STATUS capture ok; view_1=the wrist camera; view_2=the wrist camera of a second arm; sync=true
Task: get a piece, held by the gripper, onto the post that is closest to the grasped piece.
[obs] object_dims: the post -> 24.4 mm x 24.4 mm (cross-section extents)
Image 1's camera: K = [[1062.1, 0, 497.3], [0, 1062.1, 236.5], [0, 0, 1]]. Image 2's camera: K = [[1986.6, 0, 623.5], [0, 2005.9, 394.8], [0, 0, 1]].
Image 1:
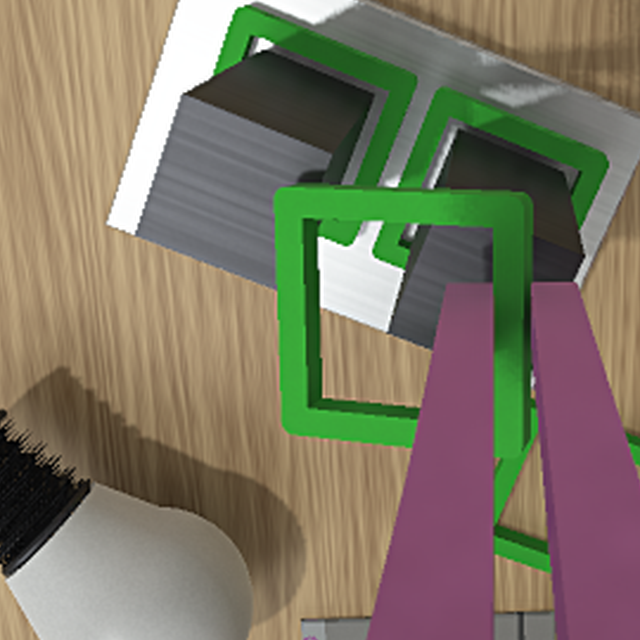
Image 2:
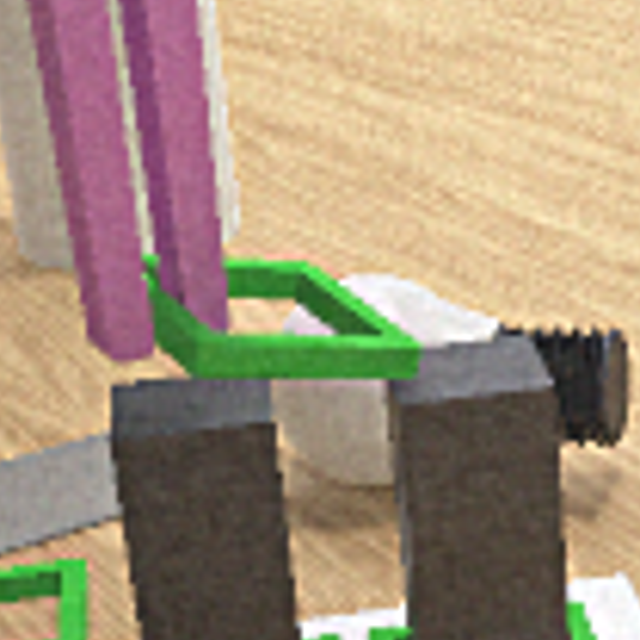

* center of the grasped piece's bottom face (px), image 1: [409, 313]
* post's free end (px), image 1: [485, 295]
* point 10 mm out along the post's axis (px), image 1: [483, 317]
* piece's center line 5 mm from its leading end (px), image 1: [397, 321]
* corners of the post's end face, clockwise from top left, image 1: [442, 198], [585, 256], [525, 386], [386, 333]
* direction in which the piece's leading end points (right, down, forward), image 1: [0.28, -0.16, 0.95]
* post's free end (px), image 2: [191, 401]
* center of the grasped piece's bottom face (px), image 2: [252, 331]
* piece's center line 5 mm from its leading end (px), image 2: [258, 301]
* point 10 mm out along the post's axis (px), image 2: [182, 339]
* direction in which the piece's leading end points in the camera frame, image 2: [-0.24, 0.92, 0.30]
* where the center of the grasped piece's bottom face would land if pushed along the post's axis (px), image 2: [259, 383]
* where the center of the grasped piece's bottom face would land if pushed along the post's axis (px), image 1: [413, 294]
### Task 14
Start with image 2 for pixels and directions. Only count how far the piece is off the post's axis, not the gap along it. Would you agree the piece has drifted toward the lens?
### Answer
No
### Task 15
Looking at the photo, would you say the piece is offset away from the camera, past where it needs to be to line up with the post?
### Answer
Yes
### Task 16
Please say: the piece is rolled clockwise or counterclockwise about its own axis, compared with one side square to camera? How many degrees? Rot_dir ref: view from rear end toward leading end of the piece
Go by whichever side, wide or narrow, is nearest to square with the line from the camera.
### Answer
30° counterclockwise
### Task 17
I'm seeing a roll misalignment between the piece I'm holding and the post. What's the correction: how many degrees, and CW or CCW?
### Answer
24° CW
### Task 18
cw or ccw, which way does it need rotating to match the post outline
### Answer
cw
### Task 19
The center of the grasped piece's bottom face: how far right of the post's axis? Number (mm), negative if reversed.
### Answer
10.6
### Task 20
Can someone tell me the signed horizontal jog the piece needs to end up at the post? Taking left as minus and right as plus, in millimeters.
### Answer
-10.6 mm
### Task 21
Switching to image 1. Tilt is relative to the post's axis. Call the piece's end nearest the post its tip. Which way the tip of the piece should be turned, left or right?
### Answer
It should be turned to the left.
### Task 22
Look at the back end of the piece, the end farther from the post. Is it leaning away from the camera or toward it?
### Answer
Toward it
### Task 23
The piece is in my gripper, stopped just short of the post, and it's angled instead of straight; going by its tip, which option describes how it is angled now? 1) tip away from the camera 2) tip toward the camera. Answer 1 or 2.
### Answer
1
